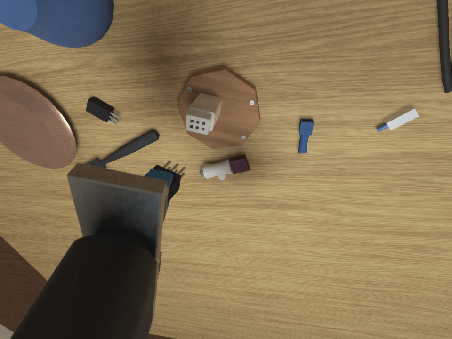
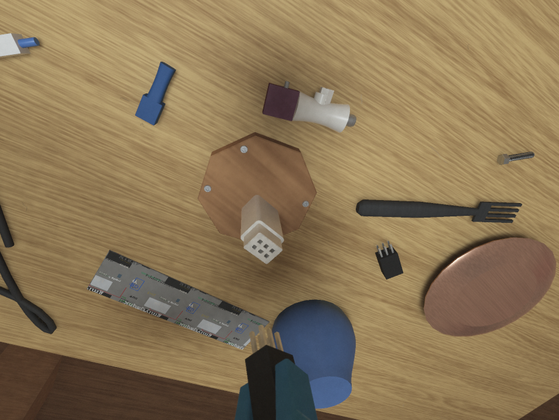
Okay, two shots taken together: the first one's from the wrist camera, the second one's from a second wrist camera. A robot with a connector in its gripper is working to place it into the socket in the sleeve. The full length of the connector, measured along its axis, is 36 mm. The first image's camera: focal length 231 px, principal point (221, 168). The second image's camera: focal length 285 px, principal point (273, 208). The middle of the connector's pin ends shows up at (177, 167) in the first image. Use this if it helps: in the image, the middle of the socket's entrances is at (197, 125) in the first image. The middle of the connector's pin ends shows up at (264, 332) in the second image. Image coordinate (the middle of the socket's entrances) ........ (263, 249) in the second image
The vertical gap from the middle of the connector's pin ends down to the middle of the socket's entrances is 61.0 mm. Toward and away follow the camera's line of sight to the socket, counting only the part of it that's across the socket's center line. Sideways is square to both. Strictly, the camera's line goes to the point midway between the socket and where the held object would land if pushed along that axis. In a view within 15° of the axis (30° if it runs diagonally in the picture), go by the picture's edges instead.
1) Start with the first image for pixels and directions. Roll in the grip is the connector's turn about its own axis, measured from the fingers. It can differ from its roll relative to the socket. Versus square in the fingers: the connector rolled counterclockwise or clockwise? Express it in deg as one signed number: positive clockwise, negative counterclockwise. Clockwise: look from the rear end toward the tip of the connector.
0
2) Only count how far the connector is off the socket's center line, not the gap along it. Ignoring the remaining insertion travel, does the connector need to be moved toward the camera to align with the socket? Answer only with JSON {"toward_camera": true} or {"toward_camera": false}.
{"toward_camera": false}
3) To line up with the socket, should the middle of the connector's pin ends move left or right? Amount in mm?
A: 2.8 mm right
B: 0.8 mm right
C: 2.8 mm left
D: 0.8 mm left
C
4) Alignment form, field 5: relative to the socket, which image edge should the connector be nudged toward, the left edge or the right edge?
Left edge
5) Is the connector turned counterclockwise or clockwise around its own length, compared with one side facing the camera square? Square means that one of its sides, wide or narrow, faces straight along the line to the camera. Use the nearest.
Counterclockwise
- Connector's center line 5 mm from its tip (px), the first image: (173, 172)
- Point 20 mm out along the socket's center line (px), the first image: (190, 136)
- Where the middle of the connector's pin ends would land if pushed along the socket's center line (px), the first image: (201, 125)
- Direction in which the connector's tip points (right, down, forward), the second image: [-0.22, -0.58, 0.78]
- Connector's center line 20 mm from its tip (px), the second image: (274, 383)
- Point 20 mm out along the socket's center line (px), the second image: (265, 270)
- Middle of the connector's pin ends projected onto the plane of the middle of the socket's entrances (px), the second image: (258, 246)
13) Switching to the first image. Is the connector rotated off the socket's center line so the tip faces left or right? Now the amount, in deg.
Right, 11°
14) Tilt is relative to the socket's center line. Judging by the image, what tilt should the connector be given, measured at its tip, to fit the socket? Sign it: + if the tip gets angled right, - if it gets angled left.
-11°
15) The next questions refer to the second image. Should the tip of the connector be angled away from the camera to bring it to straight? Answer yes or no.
yes
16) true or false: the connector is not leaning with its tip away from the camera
true
